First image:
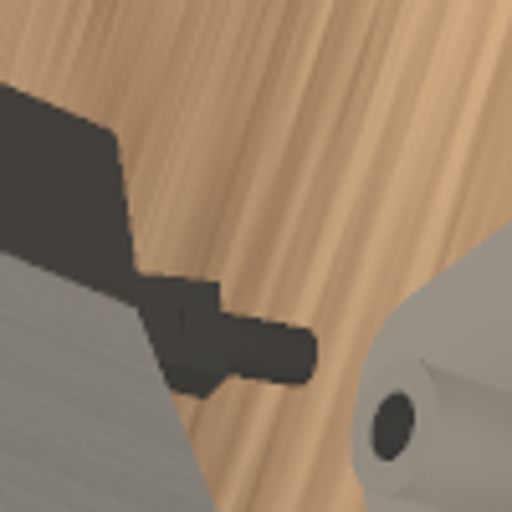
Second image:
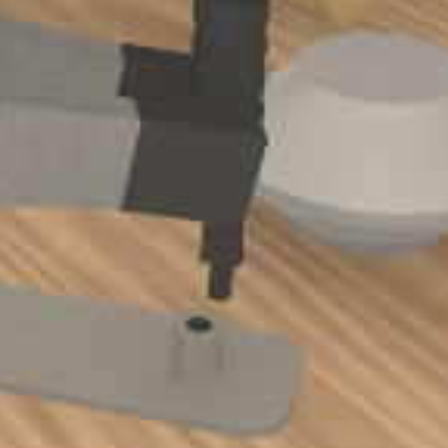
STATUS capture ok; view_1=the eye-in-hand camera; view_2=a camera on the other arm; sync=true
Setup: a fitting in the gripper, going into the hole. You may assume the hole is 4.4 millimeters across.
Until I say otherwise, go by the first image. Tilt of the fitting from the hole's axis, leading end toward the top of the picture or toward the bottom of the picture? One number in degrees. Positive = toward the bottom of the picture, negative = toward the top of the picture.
-5
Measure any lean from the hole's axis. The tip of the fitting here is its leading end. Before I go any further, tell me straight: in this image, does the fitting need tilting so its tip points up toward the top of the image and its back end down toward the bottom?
No
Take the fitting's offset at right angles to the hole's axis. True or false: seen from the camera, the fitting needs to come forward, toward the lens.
True
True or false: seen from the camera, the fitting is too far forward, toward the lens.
False
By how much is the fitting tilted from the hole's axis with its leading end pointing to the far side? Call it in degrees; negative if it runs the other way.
-4
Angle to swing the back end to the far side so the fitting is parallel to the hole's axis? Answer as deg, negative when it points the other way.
-4
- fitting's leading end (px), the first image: x=303, y=357
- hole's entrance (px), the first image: x=392, y=426
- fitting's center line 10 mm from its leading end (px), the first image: x=163, y=331
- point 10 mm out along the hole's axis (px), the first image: x=262, y=389
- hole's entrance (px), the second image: x=199, y=324
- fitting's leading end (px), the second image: x=220, y=296
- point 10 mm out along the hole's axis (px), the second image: x=201, y=275
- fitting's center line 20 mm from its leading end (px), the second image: x=224, y=185
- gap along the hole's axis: 6.4 mm
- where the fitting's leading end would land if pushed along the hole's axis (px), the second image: x=218, y=327
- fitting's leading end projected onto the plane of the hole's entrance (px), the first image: x=385, y=381
